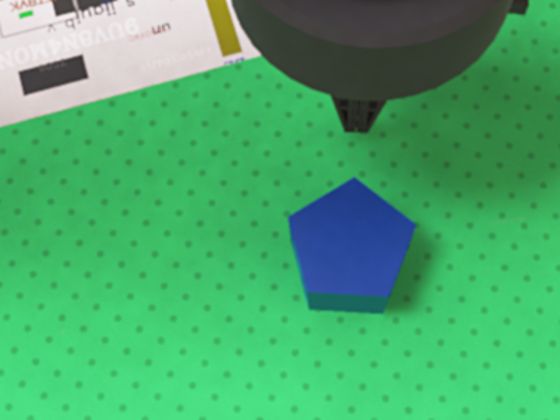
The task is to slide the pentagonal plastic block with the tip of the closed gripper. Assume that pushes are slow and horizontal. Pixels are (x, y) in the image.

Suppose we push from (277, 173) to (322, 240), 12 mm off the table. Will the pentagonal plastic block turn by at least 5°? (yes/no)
yes
